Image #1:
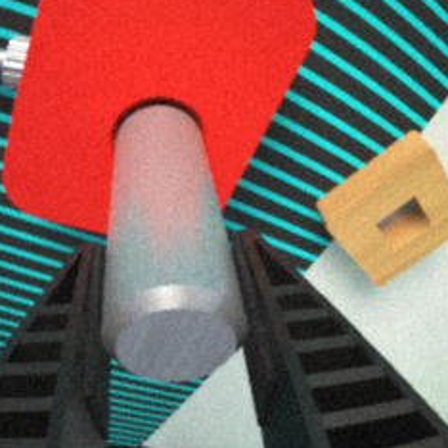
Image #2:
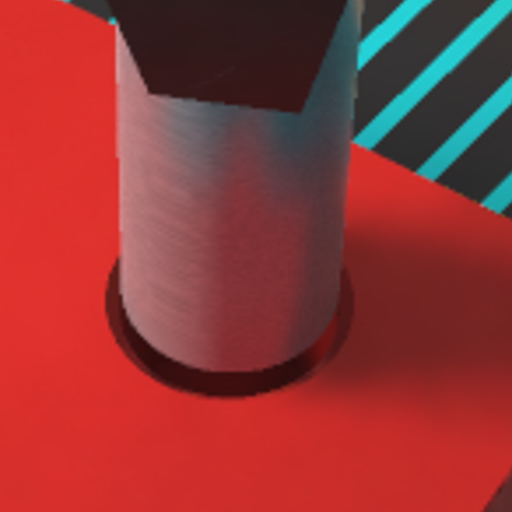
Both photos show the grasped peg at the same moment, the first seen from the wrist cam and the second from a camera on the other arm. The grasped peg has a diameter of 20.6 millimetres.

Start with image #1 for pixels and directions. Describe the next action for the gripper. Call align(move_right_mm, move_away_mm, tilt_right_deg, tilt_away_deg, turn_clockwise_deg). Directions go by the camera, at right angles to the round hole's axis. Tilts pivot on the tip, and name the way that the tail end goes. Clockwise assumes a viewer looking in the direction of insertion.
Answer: align(-0.1, 0.0, 0, 0, 0)
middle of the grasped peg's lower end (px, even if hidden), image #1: [158, 141]
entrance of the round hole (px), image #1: [158, 141]
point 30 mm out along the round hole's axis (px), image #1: [164, 213]
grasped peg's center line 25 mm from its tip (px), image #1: [163, 198]
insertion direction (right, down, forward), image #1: [-0.07, -0.68, 0.73]
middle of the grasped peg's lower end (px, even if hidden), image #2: [229, 297]
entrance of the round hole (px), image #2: [229, 299]
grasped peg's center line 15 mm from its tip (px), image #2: [232, 195]
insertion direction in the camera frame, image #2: [-0.02, 0.66, 0.75]
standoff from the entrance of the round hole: 0.2 mm
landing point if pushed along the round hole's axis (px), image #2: [229, 298]
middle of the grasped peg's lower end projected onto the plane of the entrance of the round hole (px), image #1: [158, 141]
